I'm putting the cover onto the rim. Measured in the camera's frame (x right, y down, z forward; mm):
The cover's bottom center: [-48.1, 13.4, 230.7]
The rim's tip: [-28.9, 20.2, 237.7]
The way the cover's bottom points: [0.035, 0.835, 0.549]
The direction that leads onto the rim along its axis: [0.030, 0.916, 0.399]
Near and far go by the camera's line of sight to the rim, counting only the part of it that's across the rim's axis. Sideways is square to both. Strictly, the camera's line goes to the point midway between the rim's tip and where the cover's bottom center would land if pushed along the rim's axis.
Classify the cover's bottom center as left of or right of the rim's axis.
left
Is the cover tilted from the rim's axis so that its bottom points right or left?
right
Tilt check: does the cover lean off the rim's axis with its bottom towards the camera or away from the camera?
away
